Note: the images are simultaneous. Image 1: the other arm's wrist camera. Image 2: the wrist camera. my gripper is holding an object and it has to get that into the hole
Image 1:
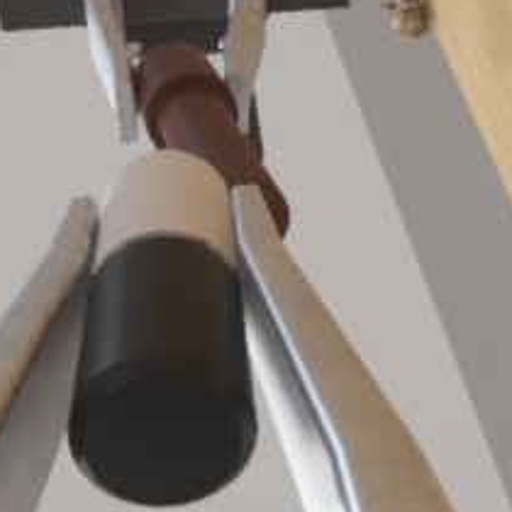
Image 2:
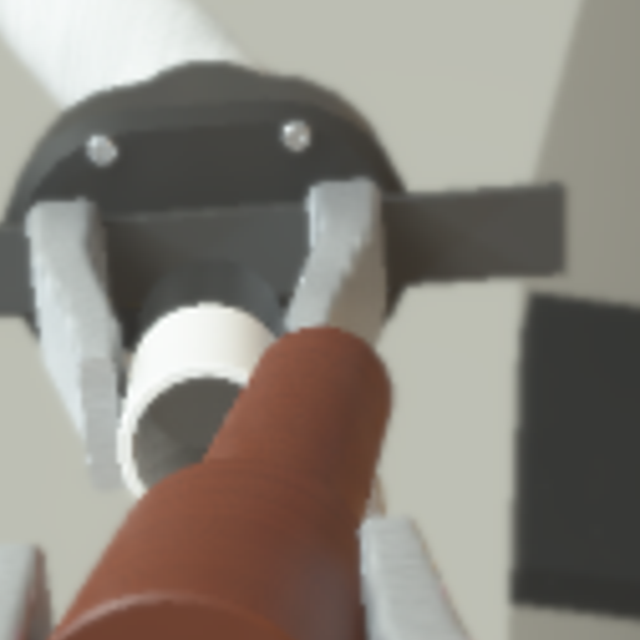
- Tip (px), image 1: [247, 221]
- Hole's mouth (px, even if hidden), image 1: [167, 208]
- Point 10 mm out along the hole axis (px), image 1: [168, 185]
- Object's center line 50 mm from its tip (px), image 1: [203, 139]
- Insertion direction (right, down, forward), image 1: [0.08, 0.40, -0.91]
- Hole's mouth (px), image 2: [208, 449]
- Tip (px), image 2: [321, 396]
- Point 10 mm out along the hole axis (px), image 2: [207, 474]
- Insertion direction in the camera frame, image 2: [-0.07, -0.35, 0.94]
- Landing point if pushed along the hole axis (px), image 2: [318, 373]
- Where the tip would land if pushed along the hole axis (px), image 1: [250, 245]

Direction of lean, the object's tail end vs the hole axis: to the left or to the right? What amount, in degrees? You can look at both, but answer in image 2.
Left, 8°

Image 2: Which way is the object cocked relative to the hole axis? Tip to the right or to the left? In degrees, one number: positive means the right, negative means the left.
8

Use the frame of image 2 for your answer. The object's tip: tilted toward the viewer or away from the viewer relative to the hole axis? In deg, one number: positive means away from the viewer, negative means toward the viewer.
1

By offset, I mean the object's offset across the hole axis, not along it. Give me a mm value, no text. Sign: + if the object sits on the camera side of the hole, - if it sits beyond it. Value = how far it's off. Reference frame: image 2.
9.1
